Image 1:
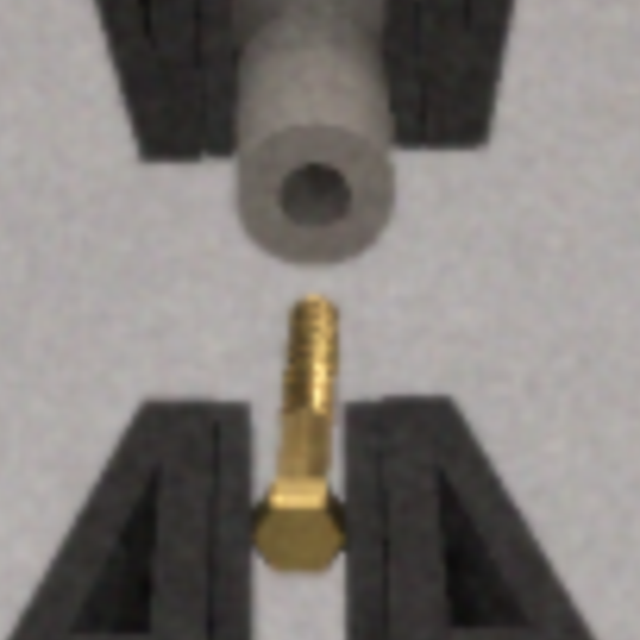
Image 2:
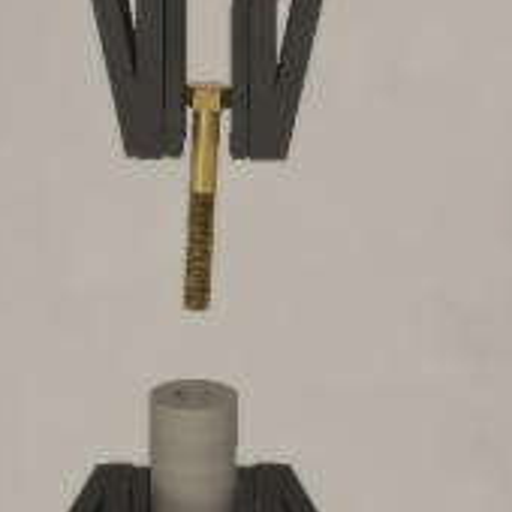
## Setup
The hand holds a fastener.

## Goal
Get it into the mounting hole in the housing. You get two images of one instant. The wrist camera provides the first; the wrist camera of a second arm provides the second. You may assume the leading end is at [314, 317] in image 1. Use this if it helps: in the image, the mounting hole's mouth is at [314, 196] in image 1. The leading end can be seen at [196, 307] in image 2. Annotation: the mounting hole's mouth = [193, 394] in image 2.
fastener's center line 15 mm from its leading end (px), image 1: [304, 452]
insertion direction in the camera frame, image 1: [-0.03, -0.50, 0.86]
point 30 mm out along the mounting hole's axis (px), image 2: [195, 114]
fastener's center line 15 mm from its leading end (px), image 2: [203, 169]
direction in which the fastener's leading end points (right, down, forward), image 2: [-0.05, 0.93, 0.36]
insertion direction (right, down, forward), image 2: [0.00, 0.93, 0.36]
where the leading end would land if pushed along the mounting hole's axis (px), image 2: [195, 383]
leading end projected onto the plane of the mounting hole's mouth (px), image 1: [313, 247]

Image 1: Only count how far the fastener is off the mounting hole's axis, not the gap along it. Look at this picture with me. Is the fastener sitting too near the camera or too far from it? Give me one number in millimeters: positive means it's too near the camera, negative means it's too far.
-3.3 mm

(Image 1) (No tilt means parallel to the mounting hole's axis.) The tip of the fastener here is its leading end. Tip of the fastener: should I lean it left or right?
Left.

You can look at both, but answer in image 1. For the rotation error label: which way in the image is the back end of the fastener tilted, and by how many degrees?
Left, 3°

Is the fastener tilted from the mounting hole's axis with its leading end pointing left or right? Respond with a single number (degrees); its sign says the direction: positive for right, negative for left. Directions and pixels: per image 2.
-3

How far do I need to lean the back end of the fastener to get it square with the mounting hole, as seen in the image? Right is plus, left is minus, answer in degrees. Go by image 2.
-3°

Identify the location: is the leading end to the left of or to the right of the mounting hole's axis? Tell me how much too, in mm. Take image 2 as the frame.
right, 0.2 mm

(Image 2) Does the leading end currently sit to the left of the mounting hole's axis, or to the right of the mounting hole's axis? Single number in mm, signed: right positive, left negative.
0.2
